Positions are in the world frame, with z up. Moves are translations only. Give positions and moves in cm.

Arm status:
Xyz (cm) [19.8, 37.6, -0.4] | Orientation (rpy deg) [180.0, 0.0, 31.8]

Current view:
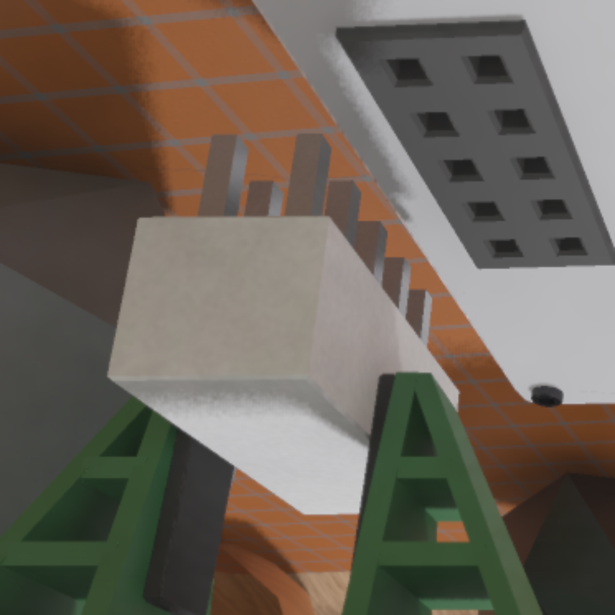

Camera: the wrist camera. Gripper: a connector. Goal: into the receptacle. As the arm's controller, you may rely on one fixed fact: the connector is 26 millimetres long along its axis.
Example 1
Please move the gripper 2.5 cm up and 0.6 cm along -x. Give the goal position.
[19.2, 37.6, 2.1]
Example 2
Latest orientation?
[180.0, 0.0, 31.8]
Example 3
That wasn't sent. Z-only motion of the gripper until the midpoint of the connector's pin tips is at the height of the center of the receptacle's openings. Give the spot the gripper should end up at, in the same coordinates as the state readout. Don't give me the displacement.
[19.8, 37.6, -1.1]
